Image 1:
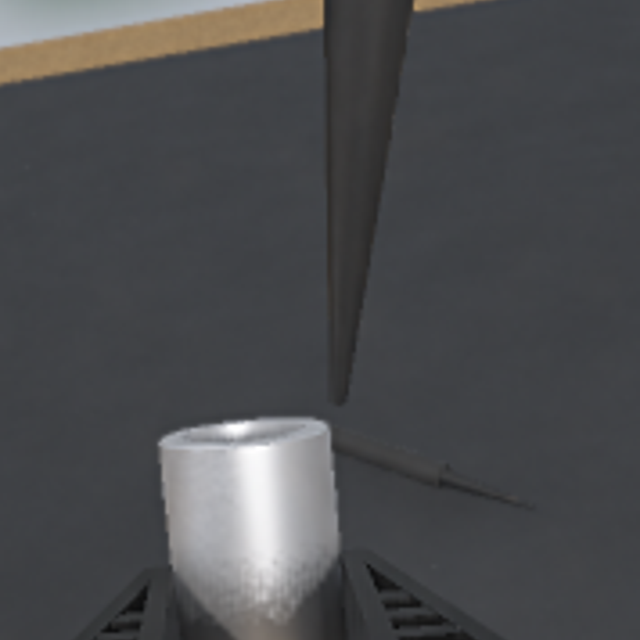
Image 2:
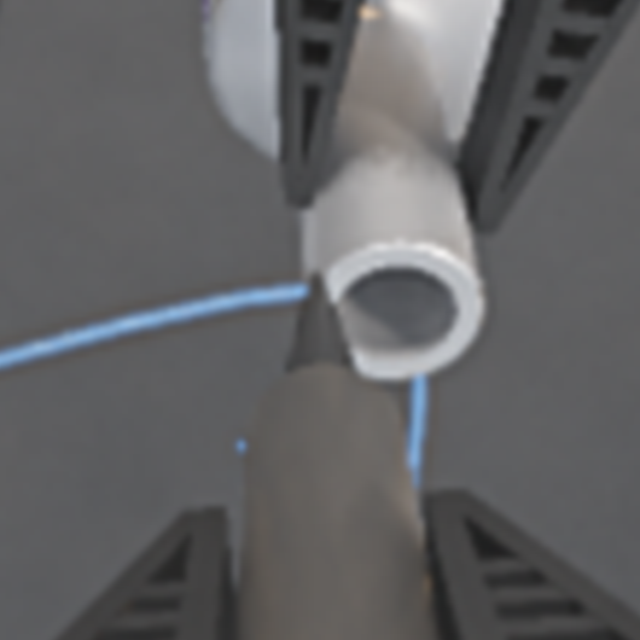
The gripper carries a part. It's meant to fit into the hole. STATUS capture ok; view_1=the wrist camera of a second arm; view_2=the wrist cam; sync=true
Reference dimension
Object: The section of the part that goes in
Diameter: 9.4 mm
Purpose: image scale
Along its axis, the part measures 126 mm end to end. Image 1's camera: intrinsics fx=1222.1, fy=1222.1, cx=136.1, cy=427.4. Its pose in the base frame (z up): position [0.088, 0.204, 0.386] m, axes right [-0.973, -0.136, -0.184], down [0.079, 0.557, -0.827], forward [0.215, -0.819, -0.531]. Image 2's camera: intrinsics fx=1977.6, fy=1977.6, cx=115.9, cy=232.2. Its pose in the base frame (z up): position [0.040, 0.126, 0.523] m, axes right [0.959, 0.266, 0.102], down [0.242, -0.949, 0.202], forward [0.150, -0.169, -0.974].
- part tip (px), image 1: [337, 401]
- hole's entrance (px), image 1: [243, 431]
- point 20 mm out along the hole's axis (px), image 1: [226, 257]
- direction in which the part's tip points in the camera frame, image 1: [0.01, 0.88, 0.47]
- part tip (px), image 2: [316, 278]
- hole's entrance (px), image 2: [395, 314]
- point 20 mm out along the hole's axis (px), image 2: [412, 432]
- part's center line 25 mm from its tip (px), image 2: [320, 349]
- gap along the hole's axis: 0.31 cm
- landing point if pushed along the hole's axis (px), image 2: [315, 262]
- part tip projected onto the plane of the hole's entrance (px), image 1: [340, 429]
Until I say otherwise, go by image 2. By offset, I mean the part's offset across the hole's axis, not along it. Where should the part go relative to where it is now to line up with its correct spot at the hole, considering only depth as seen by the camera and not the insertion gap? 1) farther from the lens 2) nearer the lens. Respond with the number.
1
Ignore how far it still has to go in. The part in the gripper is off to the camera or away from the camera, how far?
To the camera, 8.8 mm.
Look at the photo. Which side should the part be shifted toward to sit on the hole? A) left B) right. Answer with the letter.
B
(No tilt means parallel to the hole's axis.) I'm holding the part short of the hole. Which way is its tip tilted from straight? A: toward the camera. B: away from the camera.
B
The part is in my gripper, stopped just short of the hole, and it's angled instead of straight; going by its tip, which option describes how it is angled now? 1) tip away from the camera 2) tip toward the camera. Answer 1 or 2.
1
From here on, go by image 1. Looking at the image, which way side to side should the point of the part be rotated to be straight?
Right
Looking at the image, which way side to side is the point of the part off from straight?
Left
